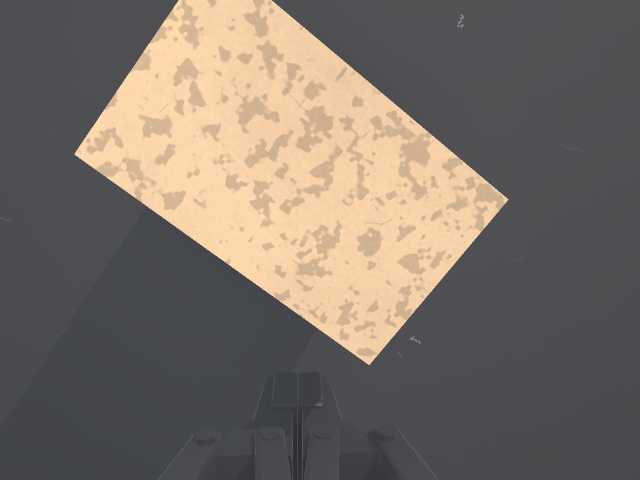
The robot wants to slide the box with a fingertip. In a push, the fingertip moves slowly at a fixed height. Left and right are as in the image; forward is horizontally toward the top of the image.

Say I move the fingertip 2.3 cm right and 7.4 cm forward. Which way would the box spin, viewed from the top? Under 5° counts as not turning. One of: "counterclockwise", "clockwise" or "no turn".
counterclockwise
